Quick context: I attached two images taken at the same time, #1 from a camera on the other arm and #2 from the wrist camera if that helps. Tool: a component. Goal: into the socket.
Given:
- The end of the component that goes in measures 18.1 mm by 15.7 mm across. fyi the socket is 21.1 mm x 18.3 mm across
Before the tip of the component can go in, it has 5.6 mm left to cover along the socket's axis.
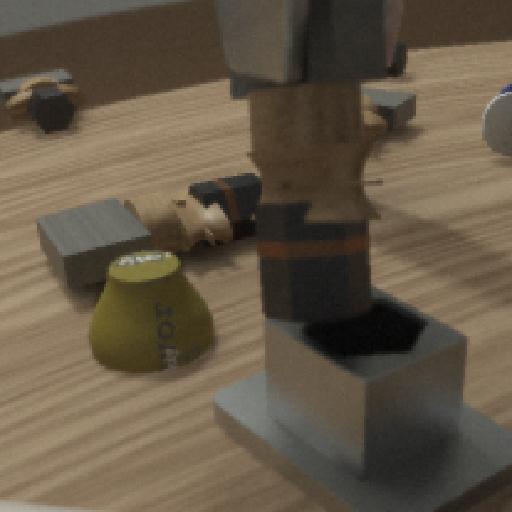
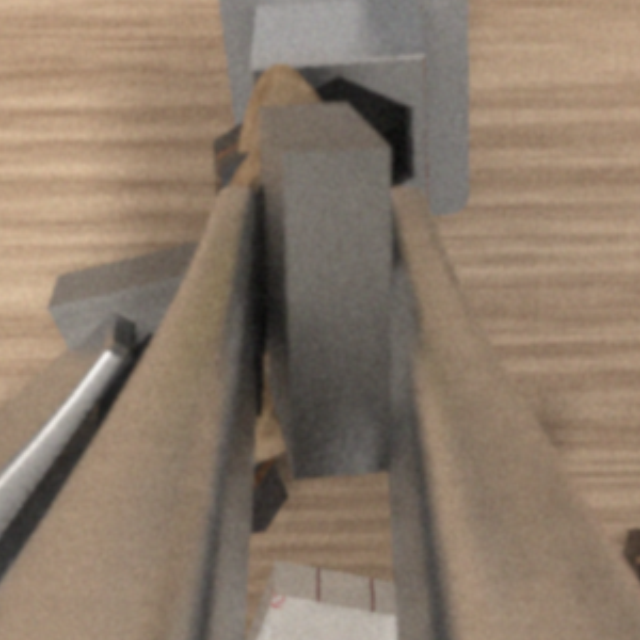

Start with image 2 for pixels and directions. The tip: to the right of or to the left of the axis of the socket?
Left
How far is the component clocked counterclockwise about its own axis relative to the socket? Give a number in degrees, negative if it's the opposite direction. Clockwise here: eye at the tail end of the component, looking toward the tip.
-4
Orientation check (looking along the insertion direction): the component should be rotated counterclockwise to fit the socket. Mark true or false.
True
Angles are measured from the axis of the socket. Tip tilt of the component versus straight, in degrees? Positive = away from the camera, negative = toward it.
+18°
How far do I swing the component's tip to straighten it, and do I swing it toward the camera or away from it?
18°, toward the camera
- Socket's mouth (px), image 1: (365,326)
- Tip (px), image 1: (317,313)
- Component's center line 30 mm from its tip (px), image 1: (306,132)
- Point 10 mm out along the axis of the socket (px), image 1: (366,274)
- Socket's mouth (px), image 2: (343,147)
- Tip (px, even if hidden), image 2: (271,168)
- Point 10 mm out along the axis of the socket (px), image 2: (344,184)
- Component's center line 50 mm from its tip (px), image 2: (323,283)
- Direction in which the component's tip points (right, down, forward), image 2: [-0.12, -0.26, 0.96]
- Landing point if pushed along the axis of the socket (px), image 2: (272,148)
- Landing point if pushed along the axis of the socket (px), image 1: (317,342)
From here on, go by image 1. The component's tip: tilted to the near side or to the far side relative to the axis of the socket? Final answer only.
Near side
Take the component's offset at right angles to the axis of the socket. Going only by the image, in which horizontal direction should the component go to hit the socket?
Rightward
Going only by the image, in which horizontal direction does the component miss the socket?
Leftward
